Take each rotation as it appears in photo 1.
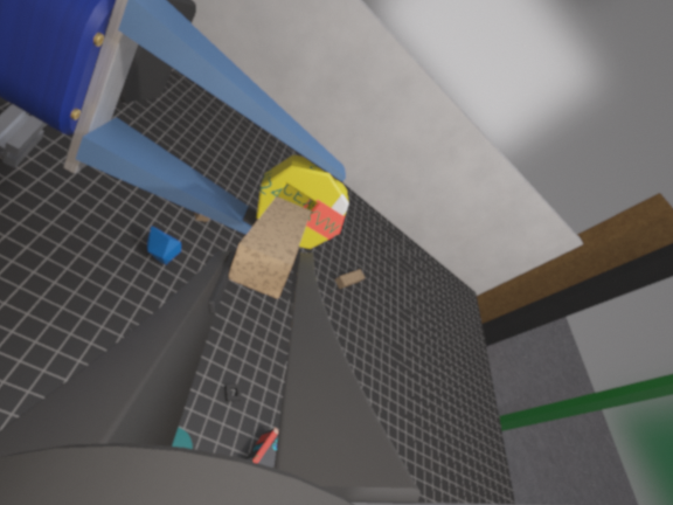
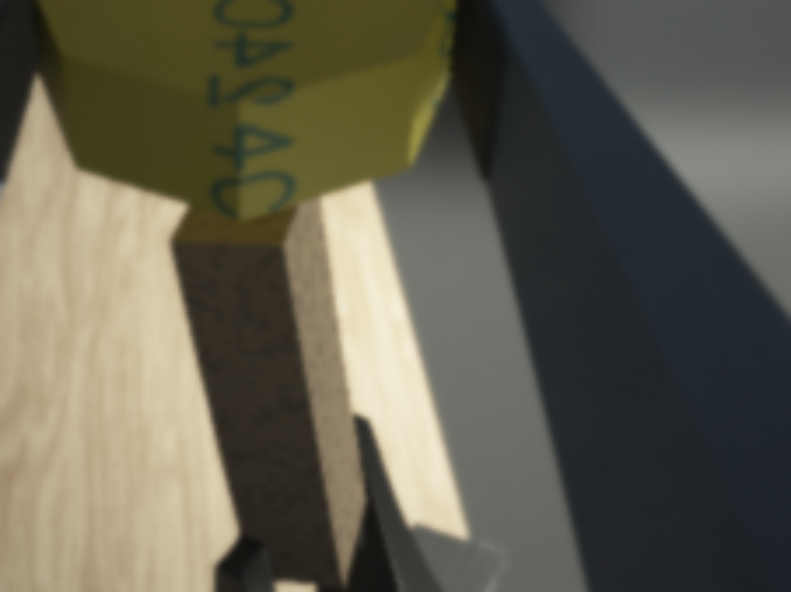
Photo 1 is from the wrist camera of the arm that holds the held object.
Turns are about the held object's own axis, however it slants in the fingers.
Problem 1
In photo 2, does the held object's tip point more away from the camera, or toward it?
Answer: Toward
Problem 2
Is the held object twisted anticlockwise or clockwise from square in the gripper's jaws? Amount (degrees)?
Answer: 21° clockwise
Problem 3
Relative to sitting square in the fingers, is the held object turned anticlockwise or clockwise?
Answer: Clockwise
